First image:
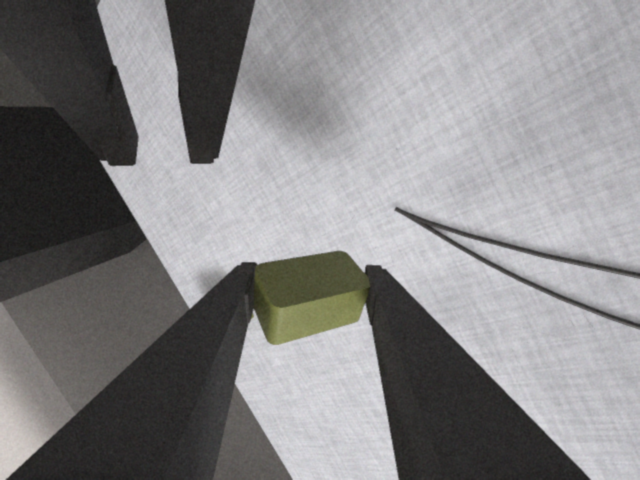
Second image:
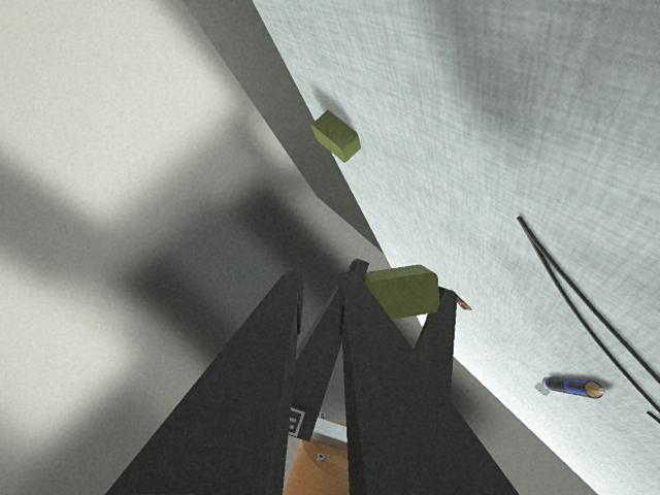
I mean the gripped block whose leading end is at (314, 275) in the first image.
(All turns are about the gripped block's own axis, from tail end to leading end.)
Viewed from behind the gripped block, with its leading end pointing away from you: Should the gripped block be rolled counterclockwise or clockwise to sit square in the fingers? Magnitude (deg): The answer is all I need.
26 degrees counterclockwise
